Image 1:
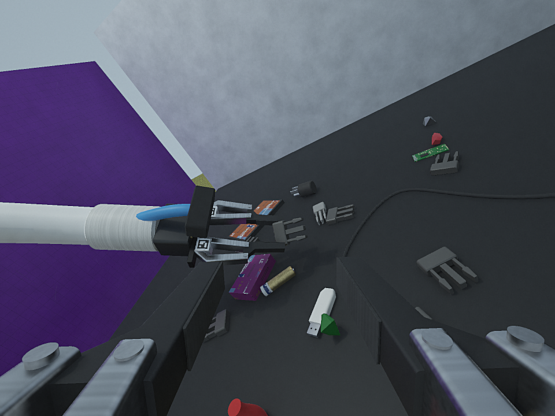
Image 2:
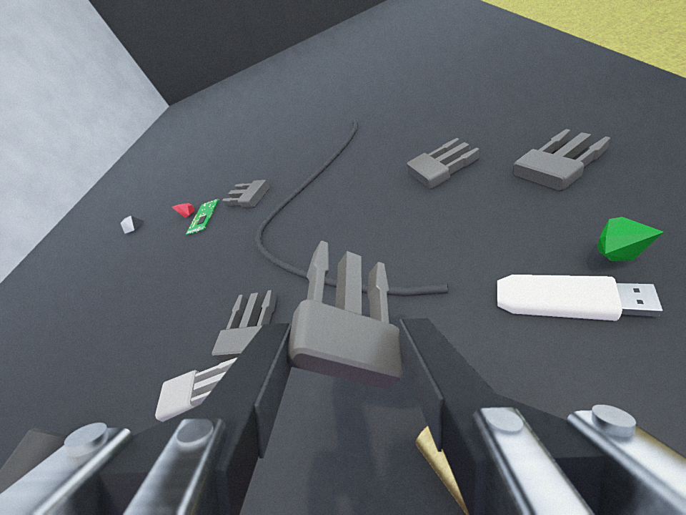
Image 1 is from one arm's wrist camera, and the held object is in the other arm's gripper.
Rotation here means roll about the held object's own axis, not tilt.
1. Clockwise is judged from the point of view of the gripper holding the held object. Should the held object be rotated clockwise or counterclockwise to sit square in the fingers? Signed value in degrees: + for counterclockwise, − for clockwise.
27.2
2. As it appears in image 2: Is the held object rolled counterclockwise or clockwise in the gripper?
clockwise
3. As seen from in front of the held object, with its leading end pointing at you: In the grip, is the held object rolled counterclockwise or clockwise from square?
counterclockwise
